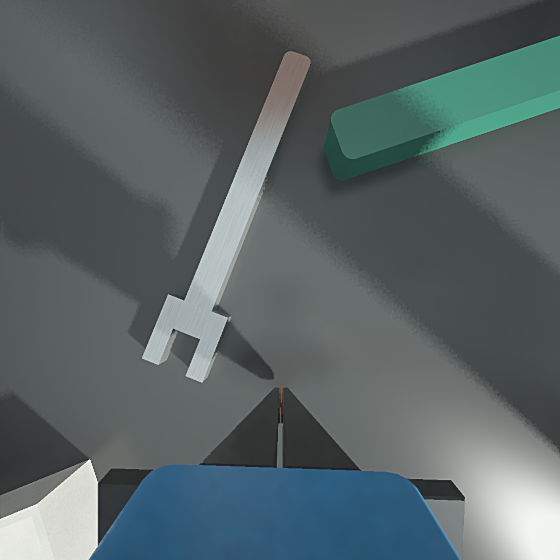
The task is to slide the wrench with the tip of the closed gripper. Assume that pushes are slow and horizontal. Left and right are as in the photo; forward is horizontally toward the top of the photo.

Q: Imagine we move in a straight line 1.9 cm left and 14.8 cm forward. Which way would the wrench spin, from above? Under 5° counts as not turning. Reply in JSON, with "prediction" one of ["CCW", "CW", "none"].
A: {"prediction": "CCW"}

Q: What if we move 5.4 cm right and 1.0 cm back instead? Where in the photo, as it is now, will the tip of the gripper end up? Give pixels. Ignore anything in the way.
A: (377, 409)

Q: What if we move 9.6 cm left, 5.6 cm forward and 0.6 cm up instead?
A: (110, 292)
